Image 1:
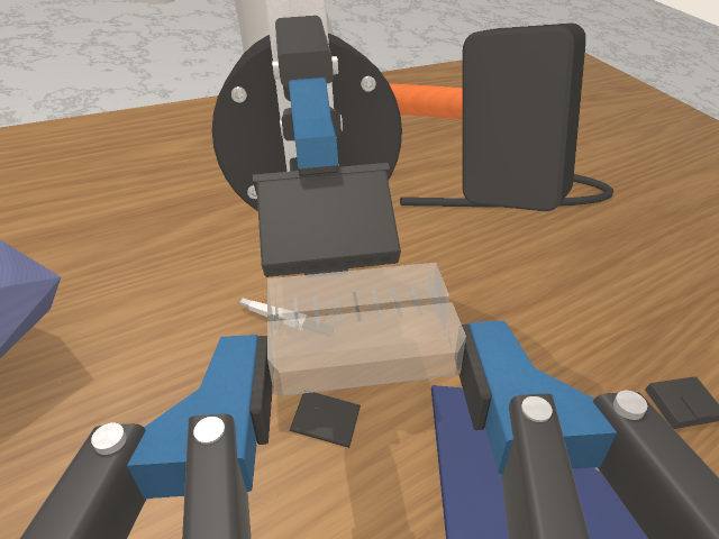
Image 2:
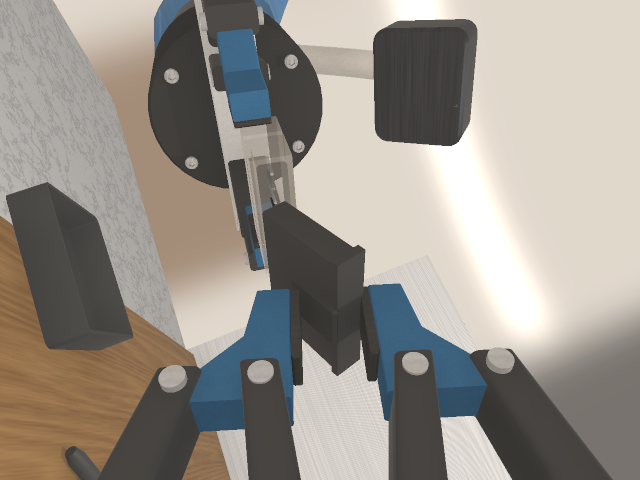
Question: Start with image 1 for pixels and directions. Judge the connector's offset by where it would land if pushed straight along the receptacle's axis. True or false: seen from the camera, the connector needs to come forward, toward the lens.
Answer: True

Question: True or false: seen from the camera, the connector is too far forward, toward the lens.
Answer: False

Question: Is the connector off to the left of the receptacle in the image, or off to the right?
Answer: It's off to the left.

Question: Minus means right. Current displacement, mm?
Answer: 4 mm

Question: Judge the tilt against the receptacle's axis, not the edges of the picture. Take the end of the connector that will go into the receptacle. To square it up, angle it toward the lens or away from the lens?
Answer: Toward the lens
